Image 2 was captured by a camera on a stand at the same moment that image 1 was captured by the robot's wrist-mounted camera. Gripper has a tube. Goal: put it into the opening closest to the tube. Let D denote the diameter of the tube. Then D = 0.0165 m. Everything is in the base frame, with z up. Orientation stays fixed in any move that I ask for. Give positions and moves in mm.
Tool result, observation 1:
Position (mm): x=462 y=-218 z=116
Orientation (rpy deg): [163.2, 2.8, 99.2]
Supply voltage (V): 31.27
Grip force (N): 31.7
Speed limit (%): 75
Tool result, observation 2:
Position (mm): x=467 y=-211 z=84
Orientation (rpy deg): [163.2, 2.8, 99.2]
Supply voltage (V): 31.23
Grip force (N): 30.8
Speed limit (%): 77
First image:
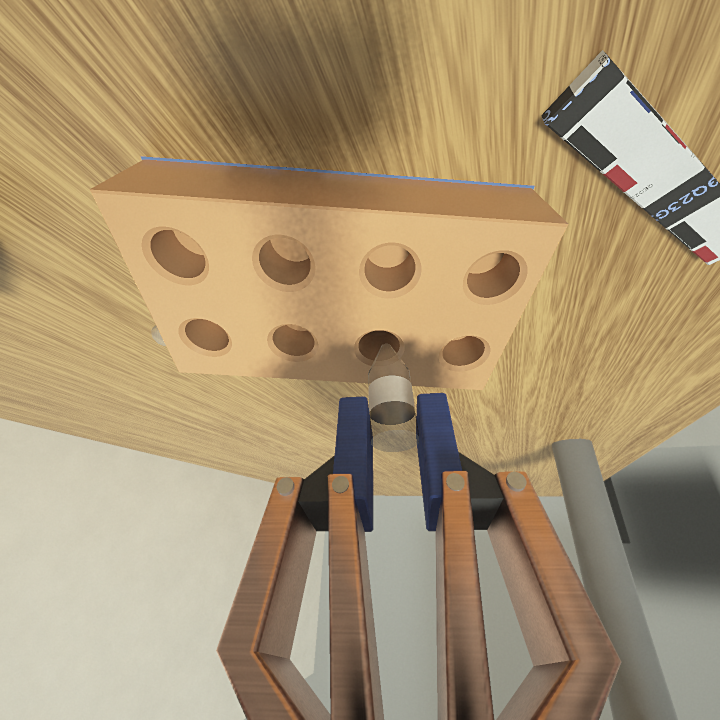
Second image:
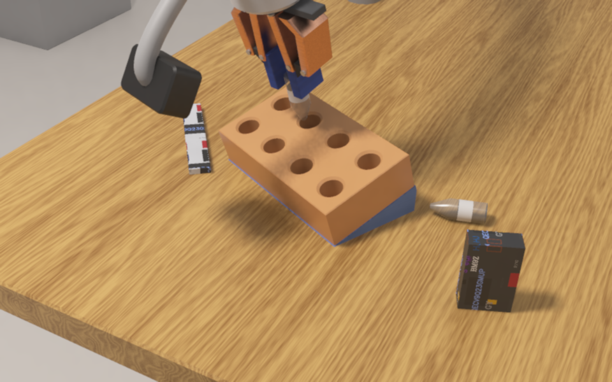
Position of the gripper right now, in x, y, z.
x=467 y=-211 z=84

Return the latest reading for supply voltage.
31.23 V

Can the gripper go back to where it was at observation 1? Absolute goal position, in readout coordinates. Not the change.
x=462 y=-218 z=116
